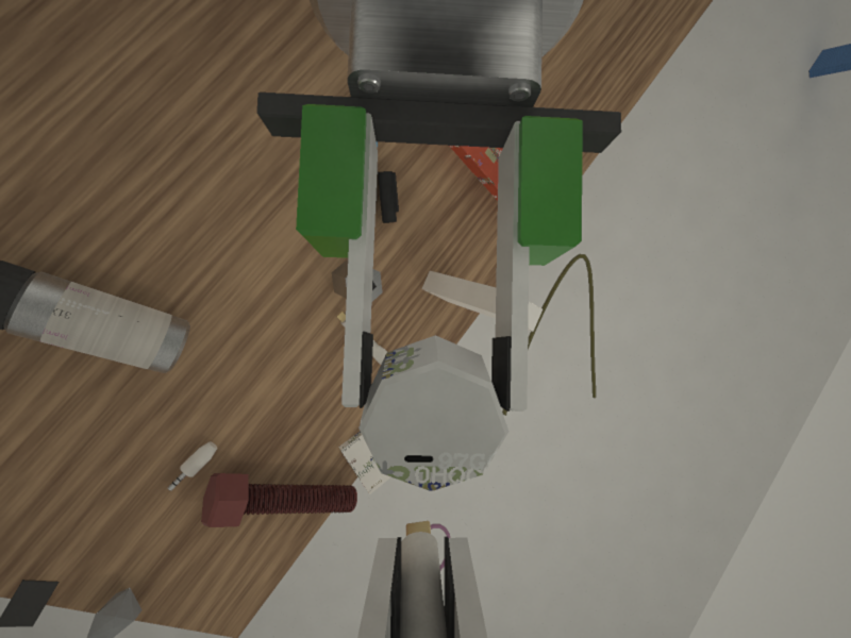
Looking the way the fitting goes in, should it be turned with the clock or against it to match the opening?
With it

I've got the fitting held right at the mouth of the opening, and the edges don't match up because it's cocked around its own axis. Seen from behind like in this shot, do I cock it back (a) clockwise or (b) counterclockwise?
a

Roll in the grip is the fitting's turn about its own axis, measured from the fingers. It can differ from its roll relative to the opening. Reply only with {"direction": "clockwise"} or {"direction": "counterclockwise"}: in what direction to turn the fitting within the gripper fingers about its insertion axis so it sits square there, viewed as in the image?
{"direction": "clockwise"}

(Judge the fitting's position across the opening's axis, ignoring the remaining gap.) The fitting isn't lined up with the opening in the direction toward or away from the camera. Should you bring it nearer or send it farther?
Nearer

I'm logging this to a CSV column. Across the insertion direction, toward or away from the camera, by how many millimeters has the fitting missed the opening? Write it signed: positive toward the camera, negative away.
-17.5

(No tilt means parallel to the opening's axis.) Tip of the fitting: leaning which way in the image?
Left

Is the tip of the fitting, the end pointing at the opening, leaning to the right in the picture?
No

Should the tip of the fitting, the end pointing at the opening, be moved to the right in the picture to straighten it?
Yes
